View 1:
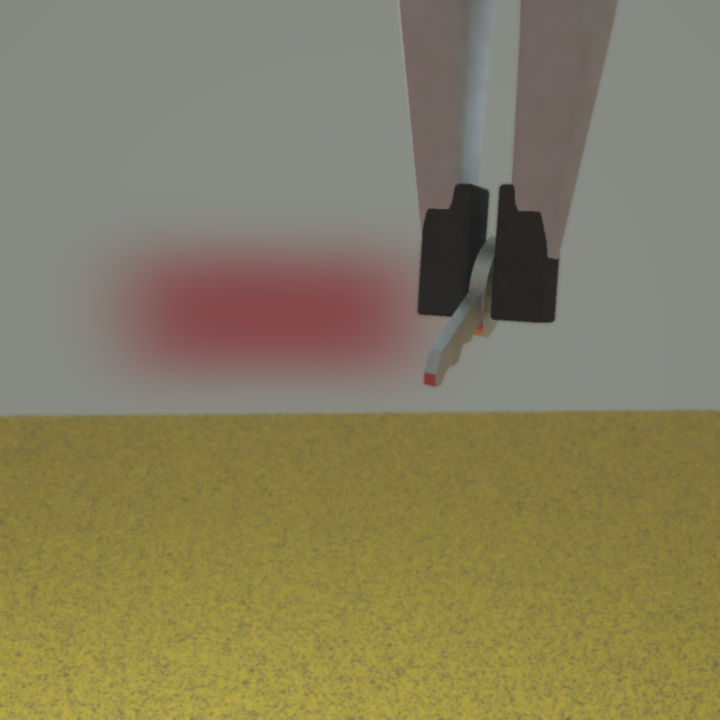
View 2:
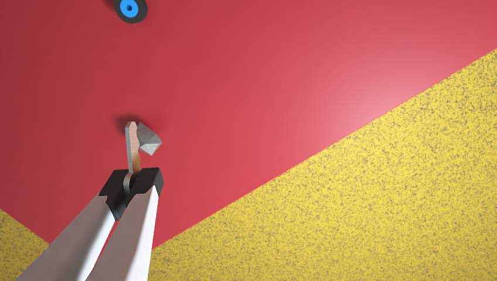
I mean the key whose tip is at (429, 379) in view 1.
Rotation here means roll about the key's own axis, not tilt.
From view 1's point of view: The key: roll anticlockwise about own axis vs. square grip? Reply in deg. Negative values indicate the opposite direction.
-9
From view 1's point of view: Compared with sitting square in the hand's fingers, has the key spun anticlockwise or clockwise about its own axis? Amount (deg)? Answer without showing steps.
9° clockwise
